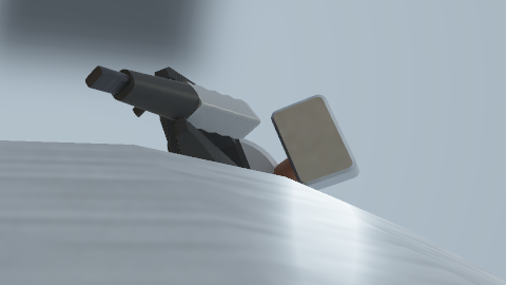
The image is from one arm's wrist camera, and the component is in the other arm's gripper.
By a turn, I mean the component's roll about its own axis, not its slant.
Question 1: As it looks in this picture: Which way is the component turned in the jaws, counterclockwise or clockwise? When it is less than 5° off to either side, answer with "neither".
Counterclockwise

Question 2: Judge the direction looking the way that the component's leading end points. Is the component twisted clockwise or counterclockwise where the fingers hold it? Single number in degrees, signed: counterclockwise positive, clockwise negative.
-16

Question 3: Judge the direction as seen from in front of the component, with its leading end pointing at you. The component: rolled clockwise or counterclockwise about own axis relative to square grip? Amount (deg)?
Counterclockwise, 16°

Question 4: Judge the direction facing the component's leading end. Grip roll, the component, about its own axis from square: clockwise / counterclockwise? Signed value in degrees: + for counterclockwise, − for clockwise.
16
